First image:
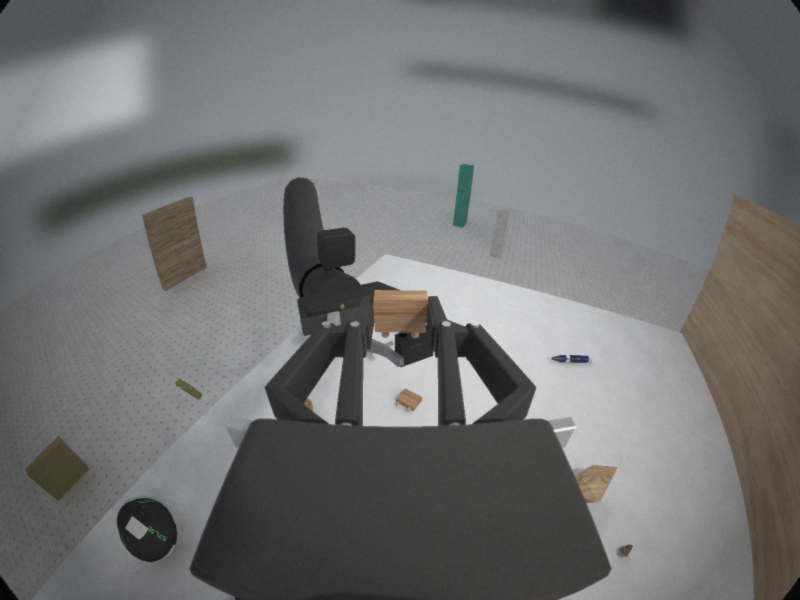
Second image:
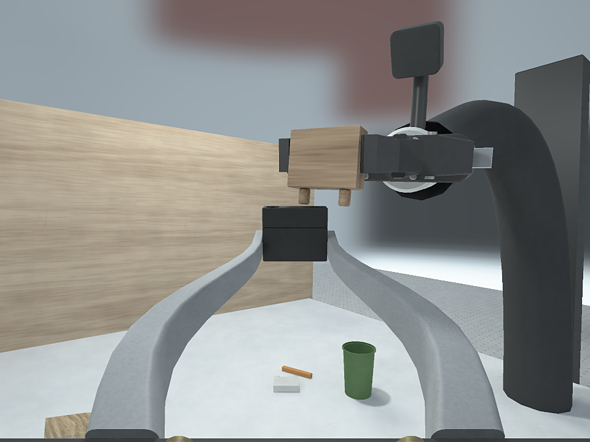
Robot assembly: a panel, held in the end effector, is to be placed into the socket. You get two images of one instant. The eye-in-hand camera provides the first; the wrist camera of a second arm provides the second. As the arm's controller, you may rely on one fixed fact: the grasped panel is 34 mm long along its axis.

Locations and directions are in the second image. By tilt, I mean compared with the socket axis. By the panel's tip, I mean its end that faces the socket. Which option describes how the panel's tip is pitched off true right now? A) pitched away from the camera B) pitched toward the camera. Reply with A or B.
B

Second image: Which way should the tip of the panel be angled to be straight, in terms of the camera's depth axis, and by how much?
Away from the camera, 9°

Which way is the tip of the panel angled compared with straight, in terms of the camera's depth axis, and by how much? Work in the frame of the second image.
Toward the camera, 9°

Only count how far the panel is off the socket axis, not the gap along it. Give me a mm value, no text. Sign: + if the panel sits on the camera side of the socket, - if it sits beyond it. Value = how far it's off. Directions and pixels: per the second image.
-1.6

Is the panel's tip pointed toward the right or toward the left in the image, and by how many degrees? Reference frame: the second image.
Toward the left, 4°

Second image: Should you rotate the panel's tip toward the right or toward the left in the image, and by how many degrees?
Toward the right, 4°

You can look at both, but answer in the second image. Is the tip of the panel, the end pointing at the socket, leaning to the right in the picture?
No

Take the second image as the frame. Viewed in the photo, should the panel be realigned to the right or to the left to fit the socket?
Left
